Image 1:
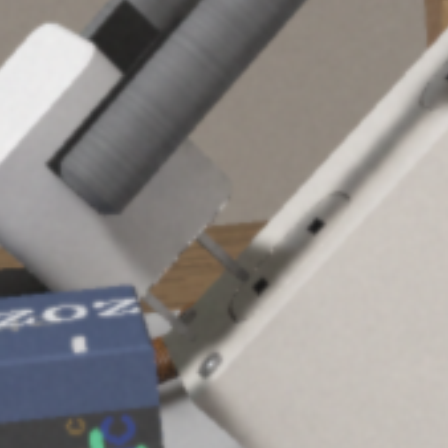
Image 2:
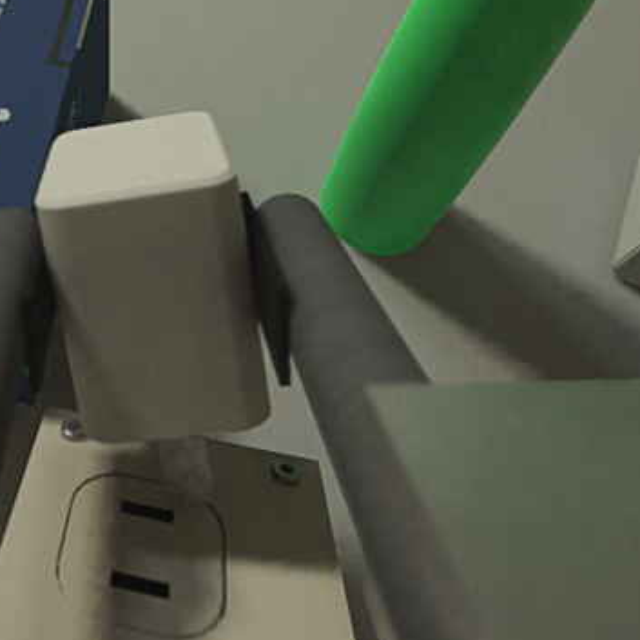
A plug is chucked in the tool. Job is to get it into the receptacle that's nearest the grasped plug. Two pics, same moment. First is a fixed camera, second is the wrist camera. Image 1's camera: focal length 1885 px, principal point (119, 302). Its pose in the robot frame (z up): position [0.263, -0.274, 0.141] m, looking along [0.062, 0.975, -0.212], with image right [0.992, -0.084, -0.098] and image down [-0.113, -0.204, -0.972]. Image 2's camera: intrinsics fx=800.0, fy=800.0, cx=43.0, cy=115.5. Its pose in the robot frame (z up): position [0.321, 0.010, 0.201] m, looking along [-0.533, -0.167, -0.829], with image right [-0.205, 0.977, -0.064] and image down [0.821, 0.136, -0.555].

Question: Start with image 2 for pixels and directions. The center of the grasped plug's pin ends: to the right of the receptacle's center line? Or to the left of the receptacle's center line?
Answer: Right
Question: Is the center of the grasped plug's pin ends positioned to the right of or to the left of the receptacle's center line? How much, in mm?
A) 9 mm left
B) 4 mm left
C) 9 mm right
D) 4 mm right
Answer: D
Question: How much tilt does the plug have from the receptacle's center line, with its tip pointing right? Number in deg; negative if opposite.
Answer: +16.0
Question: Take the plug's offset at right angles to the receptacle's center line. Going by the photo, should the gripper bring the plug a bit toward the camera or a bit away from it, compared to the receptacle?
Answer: A bit toward the camera, 14 mm.
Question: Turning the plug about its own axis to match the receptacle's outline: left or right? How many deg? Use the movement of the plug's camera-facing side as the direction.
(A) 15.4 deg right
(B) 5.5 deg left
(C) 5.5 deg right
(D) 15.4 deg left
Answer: B
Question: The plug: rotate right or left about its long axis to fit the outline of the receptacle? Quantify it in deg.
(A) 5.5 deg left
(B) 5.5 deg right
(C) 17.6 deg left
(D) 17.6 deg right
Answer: A
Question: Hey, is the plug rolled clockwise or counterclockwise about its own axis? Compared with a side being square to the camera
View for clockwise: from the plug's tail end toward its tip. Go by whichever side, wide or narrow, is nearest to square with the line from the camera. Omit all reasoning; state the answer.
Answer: Clockwise
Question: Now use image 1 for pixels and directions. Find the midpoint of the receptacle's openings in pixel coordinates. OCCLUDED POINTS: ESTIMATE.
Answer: (288, 256)
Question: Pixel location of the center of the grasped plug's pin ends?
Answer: (214, 304)
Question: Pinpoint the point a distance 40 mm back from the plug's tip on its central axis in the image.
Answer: (44, 147)
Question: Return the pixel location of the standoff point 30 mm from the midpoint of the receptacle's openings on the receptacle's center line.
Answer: (148, 128)
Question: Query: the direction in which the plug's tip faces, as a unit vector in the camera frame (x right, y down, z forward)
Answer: [0.66, 0.59, 0.47]
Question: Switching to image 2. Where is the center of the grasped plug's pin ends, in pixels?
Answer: (189, 471)
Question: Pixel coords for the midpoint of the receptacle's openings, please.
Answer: (143, 546)
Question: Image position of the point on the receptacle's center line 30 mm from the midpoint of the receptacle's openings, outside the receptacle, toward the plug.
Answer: (174, 342)
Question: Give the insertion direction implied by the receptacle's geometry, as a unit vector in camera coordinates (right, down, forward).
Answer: [-0.09, 0.96, 0.26]
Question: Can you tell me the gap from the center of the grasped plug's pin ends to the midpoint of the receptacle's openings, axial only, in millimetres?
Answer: 2 mm
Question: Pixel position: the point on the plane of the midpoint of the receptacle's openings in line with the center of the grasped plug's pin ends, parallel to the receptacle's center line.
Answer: (186, 483)
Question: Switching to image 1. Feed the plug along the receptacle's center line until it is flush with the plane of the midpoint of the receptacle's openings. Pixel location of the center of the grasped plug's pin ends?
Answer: (224, 313)
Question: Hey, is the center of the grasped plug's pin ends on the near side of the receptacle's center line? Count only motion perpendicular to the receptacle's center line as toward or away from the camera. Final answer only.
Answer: No
